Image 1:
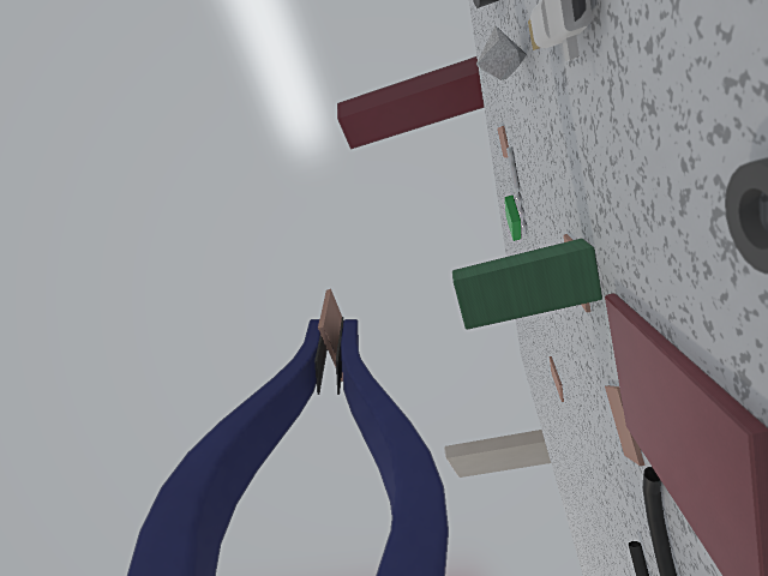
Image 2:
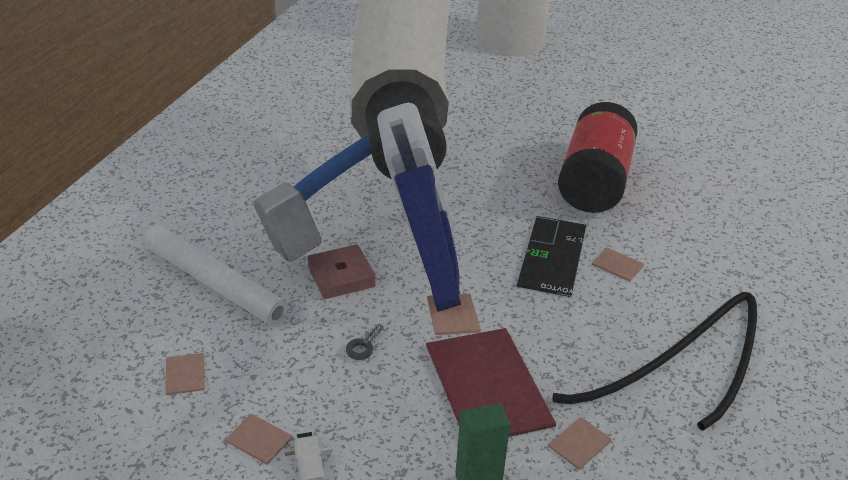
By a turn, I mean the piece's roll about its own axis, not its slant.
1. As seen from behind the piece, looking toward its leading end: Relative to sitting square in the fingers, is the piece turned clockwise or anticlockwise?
Anticlockwise
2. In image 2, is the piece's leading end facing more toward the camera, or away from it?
Toward
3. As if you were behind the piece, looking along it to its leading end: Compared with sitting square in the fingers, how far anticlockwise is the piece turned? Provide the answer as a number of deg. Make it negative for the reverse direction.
+18
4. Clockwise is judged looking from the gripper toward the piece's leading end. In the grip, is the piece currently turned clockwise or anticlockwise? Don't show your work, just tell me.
Anticlockwise
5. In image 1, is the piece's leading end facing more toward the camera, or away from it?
Away
